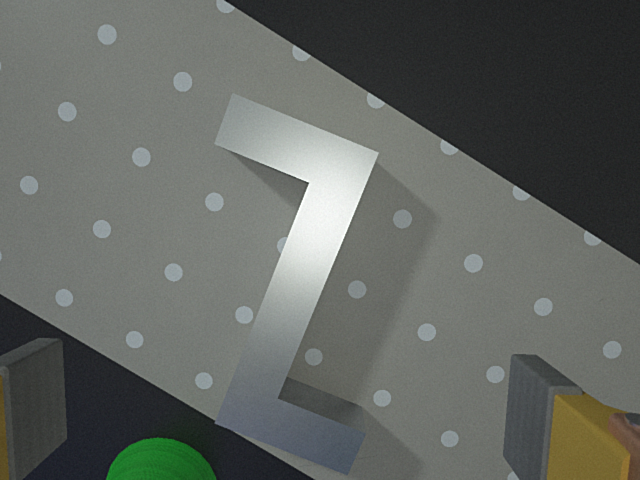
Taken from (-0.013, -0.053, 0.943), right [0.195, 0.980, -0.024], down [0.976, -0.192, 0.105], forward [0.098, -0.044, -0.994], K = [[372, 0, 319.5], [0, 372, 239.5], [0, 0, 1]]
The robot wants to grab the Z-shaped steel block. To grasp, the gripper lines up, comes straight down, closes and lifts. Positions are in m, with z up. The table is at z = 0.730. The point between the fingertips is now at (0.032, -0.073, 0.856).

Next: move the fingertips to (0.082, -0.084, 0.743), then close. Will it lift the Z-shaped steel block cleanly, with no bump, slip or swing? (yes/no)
no
